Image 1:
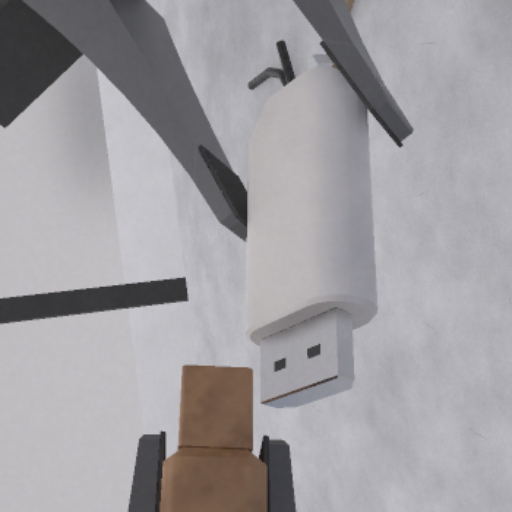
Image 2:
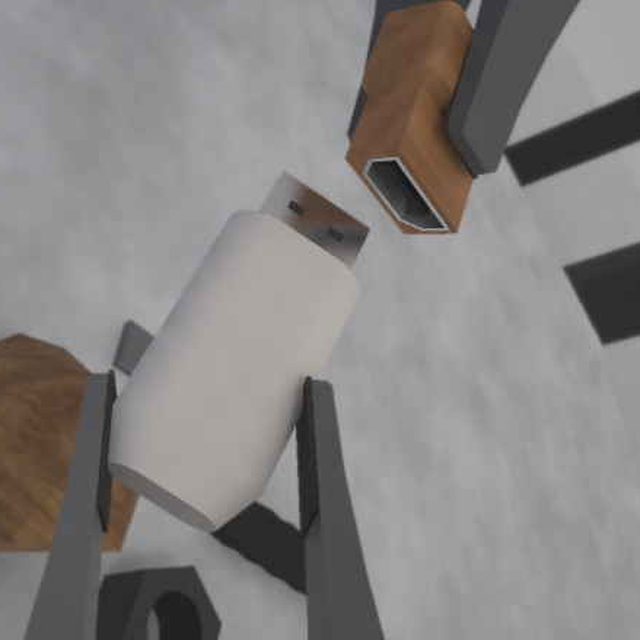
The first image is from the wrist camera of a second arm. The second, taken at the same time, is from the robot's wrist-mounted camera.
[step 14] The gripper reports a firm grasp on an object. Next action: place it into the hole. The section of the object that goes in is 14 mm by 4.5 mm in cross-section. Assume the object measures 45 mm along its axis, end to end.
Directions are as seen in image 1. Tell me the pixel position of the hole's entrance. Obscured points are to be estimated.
(214, 402)
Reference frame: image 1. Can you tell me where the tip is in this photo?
(310, 395)
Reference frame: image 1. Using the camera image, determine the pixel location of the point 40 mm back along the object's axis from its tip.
(305, 124)
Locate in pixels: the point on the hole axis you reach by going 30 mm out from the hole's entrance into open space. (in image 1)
(219, 213)
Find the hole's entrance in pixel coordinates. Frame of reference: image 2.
(402, 196)
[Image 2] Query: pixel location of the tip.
(321, 206)
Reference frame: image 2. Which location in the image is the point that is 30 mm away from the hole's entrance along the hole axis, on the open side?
(330, 412)
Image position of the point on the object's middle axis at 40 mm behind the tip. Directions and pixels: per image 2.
(182, 458)
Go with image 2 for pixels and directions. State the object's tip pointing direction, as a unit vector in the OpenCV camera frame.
[0.45, -0.73, 0.51]
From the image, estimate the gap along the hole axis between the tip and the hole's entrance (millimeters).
1.3 mm
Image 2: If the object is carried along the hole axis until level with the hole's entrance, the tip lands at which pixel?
(324, 198)
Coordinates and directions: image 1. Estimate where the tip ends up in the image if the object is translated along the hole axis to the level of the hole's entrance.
(311, 404)
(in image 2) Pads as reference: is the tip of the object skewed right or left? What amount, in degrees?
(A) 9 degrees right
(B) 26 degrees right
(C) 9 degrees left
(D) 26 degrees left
B
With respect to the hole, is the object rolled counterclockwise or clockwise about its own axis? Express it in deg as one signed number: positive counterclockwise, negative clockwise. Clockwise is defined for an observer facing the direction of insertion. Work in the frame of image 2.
35
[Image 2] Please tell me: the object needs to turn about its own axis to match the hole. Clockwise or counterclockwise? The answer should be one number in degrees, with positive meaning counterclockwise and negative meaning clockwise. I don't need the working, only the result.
-35
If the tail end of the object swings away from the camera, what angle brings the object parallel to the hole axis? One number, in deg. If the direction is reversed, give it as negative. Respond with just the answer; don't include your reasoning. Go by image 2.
8
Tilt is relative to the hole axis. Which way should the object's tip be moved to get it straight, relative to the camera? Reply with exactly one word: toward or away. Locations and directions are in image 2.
toward
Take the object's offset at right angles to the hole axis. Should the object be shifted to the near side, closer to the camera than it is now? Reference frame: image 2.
Yes
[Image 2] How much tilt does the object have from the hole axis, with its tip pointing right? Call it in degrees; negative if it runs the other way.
6
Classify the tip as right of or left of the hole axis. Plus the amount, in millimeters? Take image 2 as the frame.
Left, 9.6 mm
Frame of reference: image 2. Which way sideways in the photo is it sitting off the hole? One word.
left
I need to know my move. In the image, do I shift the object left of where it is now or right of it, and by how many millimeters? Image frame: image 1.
Left of it, 11.8 mm
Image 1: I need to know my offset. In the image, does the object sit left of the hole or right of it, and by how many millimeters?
Right of it, 11.8 mm
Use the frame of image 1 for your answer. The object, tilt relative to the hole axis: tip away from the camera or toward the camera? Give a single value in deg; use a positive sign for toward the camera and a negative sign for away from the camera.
-10
